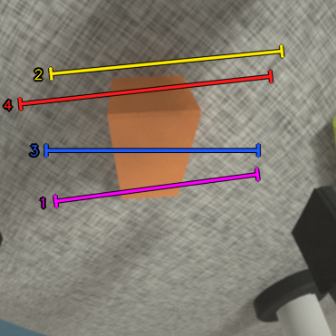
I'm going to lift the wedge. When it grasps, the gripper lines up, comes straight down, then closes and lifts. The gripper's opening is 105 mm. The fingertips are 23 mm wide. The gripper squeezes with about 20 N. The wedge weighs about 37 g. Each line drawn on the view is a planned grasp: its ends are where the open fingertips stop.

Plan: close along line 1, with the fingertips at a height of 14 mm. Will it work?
No.
